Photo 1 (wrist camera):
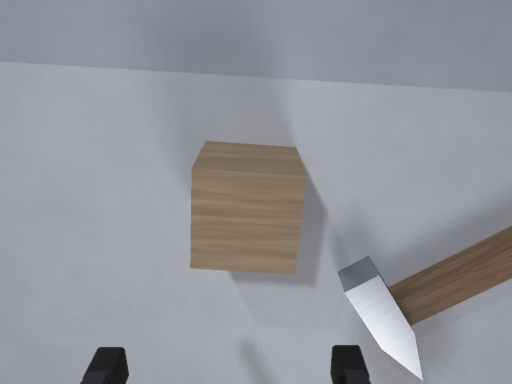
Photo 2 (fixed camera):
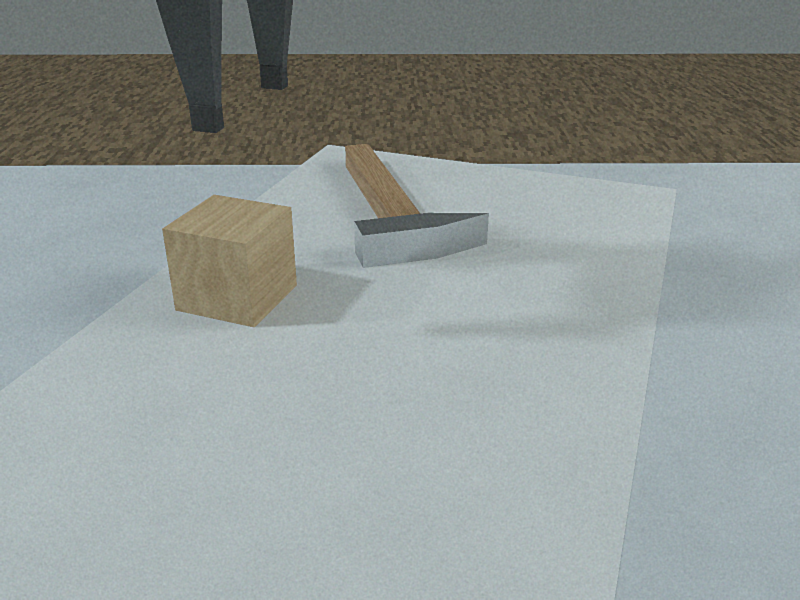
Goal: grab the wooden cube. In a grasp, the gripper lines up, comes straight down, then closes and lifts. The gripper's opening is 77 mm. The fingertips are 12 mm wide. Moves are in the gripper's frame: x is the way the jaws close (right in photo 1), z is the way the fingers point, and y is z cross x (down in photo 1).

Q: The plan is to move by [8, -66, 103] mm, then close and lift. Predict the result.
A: The fingers miss it, and close on air.
